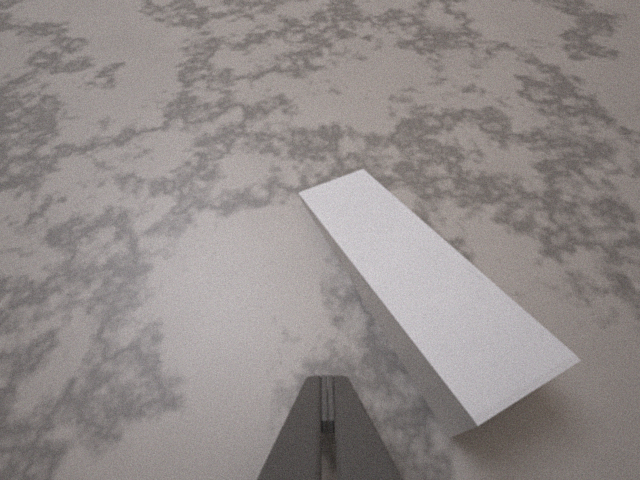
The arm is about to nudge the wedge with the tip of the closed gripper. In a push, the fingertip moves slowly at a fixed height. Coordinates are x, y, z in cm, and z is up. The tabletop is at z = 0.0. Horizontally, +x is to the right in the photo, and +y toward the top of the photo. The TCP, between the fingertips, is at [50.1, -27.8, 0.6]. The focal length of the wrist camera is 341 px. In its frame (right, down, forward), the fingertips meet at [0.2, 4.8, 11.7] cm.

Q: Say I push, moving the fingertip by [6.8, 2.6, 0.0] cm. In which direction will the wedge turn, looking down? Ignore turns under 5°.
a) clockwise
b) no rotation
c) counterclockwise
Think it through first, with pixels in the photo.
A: The push goes from [327, 380] to [503, 308].
In the photo, it goes mostly right.
The center of mass is at [421, 292]. Projected to the push's height, it's at [419, 296].
The push's line passes below the center of mass.
Pushing right, below the center of mass, turns it counterclockwise.
Answer: c
